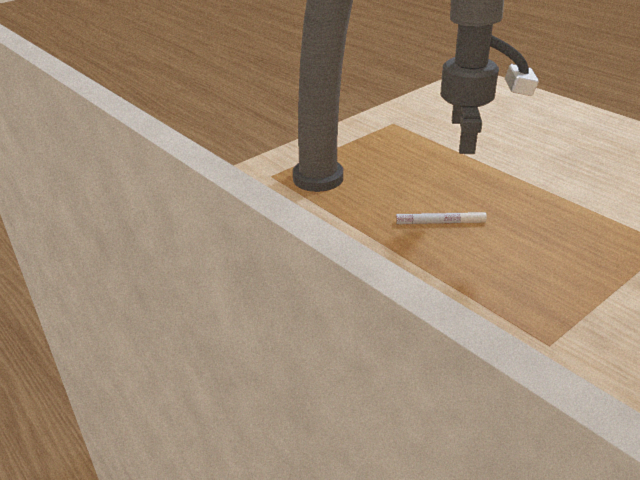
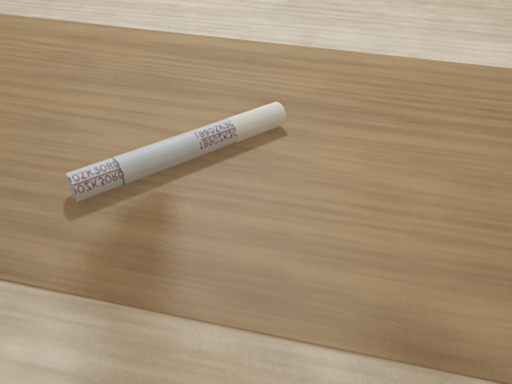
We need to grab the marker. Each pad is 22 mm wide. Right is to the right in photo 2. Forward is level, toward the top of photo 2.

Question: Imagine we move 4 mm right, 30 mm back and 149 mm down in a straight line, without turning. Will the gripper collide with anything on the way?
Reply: Yes.
